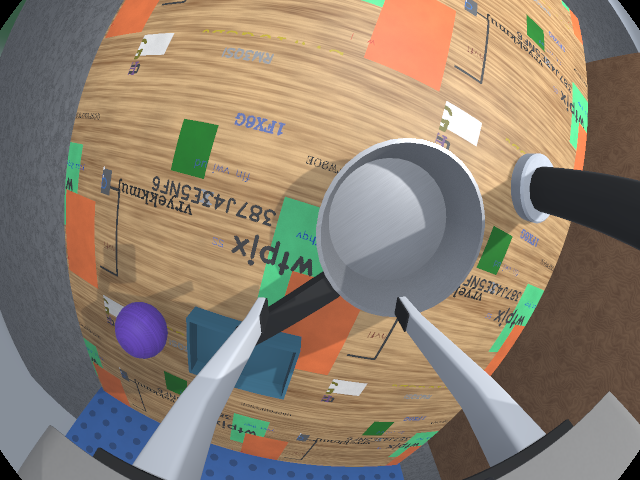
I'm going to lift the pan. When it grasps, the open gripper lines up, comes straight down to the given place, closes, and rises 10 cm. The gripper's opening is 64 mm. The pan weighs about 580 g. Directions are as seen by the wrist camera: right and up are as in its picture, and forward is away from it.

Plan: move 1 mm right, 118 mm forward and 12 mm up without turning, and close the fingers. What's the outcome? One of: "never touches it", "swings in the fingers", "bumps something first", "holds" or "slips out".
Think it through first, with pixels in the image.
Open fingertips: (294, 261) and (359, 261)
Their height above the table: 7 mm
Way in: clear.
The fingers overlap it by 48 mm from their tips.
Width at the pads: 26 mm
Once gripped, the pads press on it about 30° from head-on.
Weight: about 580 g
Center of mass: (391, 230), 64 mm horizontally from the middle of where it's gripped
That's more twist than the pads can resist.
Answer: swings in the fingers

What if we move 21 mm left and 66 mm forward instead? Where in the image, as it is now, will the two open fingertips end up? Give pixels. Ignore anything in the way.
(260, 282) and (342, 283)

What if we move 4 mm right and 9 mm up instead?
(275, 289) and (403, 288)

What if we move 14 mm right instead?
(295, 307) and (419, 303)

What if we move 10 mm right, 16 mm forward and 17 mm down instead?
(292, 328) and (400, 325)

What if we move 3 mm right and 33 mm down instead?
(278, 364) and (396, 361)

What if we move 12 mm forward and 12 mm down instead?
(273, 320) and (387, 319)

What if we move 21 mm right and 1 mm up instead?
(309, 304) and (431, 300)

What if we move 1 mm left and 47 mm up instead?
(265, 211) and (395, 213)
